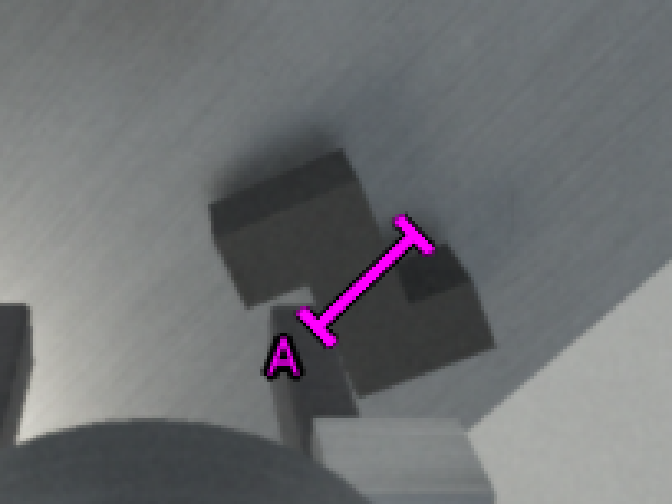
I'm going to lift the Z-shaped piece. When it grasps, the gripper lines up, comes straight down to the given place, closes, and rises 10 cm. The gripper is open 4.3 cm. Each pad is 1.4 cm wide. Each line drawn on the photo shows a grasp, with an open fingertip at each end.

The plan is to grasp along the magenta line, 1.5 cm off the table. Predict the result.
It's held firmly, and lifts cleanly.
